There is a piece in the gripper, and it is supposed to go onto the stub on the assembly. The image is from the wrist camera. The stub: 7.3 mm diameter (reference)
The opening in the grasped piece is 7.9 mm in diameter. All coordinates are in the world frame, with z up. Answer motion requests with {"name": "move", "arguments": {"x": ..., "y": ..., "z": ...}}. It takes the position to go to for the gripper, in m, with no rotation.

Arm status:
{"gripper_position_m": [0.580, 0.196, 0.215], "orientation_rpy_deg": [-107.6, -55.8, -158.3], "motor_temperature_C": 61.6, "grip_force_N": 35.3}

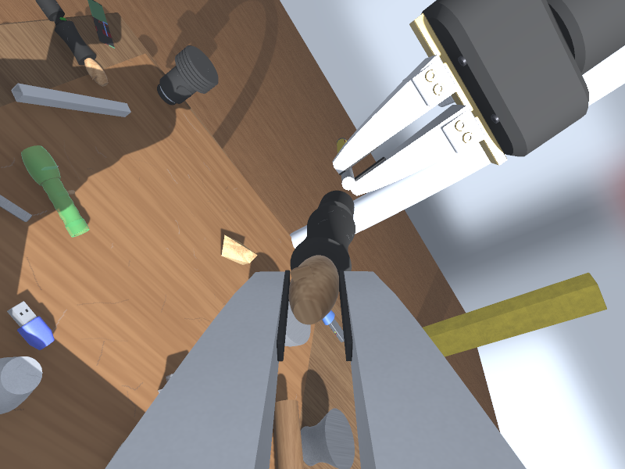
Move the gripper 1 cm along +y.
{"name": "move", "arguments": {"x": 0.580, "y": 0.206, "z": 0.215}}
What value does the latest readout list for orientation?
[-107.6, -55.8, -158.3]
